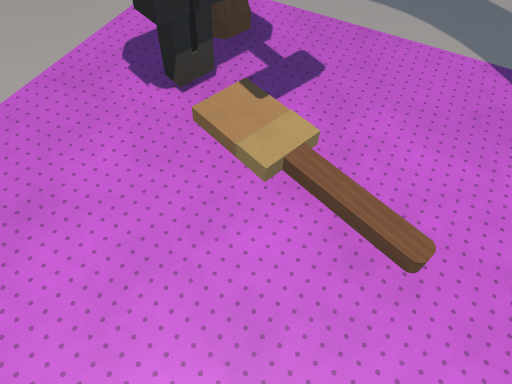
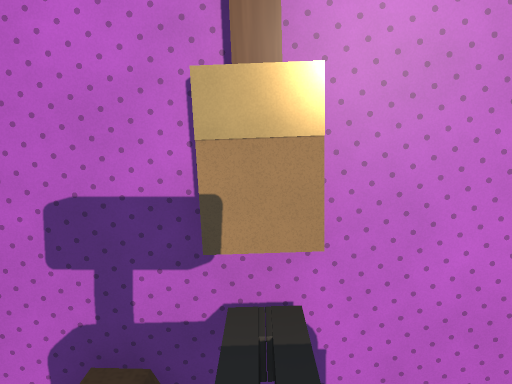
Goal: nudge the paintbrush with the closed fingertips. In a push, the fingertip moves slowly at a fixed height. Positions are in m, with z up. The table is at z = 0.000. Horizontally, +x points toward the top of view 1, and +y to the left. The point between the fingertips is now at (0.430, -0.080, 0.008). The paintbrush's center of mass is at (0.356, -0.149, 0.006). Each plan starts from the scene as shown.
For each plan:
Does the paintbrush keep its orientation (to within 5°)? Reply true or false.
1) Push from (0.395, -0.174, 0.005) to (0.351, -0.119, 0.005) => false
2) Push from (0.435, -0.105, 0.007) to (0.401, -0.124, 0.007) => true
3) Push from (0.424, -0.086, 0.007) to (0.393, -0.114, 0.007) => true
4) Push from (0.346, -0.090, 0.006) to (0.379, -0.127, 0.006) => false
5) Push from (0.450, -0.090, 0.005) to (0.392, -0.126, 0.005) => true
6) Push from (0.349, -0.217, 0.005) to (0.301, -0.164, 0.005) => false
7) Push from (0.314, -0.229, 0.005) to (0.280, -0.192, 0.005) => false
